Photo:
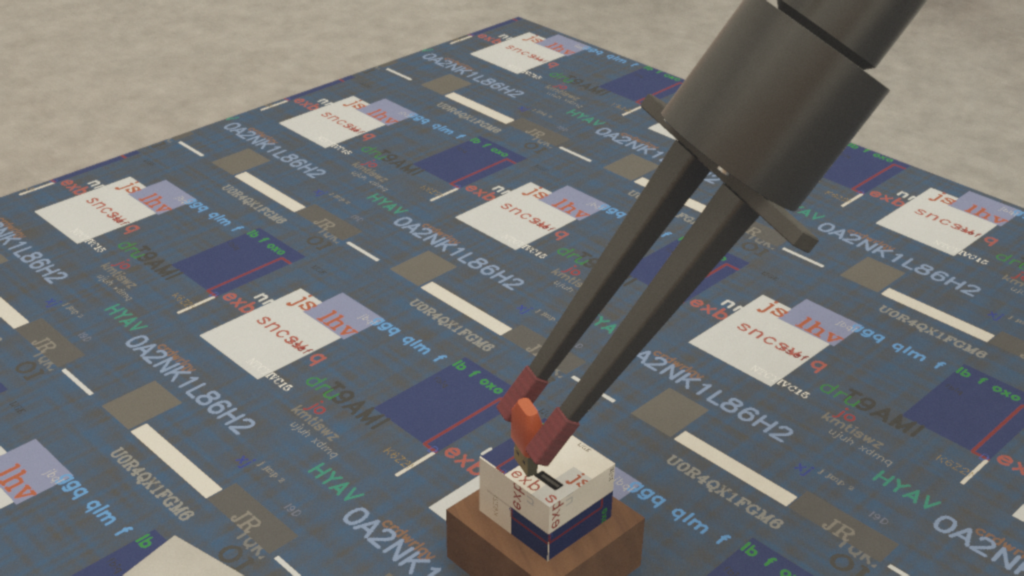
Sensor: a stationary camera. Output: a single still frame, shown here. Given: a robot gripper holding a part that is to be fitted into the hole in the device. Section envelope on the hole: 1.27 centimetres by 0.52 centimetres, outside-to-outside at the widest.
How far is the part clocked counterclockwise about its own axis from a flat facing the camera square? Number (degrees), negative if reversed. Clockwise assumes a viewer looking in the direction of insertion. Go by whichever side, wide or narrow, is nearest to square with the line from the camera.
28
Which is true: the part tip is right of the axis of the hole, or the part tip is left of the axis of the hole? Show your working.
Bottom at (525, 465), hole at (548, 480)
Gap along the axis ≈ 18.3 mm
Pushed straight in, it lands at (524, 500)
Its miss has a component of 23.3 px left
Scale that way ≈ 2.48 px/mm
Offset = 23.3 / 2.48 = 9.4 mm
Final answer: Left
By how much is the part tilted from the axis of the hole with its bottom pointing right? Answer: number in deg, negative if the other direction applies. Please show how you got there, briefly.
Bottom at (525, 465)
30 mm back along its center line: (527, 410)
If it were straight, that would be at (527, 405)
The difference has a component of 0.6 px right
At about 2.65 px/mm, that's 0.6 / 2.65 = 0.2 mm
Its rear end leans asin(0.2 / 30) = 0° that way
Final answer: 0
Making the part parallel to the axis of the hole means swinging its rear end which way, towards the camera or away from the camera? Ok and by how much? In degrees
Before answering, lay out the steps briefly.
If it were straight, the part would be seen about 49° from end-on
It's seen about 43° from end-on
Its rear end leans 49 - 43 = 6° towards the camera, so its bottom points away from the camera
Final answer: 6° away
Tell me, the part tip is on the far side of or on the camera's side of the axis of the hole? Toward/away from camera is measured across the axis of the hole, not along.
Camera's side
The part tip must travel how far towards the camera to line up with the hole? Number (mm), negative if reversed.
-12.7
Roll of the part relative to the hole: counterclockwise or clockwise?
Clockwise
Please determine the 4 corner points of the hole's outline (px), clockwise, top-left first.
(533, 475), (542, 469), (564, 485), (555, 491)
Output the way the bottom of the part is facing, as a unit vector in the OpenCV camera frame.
[-0.02, 0.78, 0.63]
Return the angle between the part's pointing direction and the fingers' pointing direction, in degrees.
38
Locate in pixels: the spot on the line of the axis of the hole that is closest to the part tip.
(550, 445)
